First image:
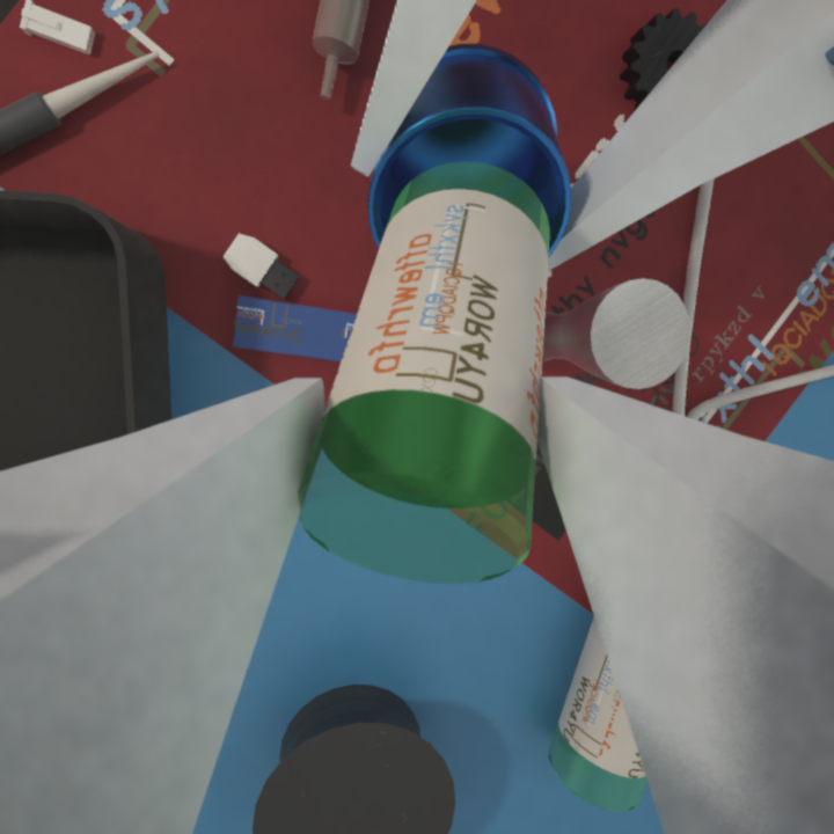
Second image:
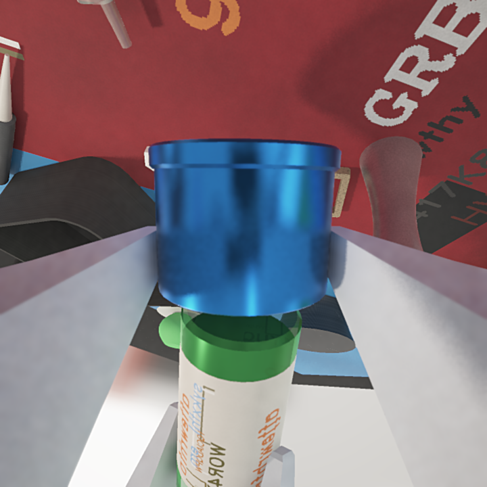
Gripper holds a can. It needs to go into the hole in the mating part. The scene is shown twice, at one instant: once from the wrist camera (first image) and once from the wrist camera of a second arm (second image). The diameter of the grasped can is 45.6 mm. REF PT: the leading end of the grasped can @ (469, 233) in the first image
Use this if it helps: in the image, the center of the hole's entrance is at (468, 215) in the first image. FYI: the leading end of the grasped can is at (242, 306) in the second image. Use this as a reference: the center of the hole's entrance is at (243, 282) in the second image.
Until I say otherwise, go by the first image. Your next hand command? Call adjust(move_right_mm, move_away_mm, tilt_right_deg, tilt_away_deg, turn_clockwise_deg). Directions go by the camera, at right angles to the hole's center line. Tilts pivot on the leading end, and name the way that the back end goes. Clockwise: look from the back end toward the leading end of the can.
adjust(0.1, 0.0, 9, -4, 0)
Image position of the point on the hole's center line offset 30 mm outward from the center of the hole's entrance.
(472, 274)
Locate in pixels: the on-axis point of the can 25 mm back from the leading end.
(457, 291)
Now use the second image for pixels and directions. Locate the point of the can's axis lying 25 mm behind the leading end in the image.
(236, 360)
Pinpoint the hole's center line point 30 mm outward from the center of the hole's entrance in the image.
(242, 355)
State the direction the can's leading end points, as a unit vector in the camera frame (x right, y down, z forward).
[0.09, -0.93, -0.35]
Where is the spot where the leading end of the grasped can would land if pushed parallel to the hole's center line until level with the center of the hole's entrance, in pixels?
(242, 282)
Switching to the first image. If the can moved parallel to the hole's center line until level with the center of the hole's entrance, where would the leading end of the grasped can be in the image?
(467, 215)
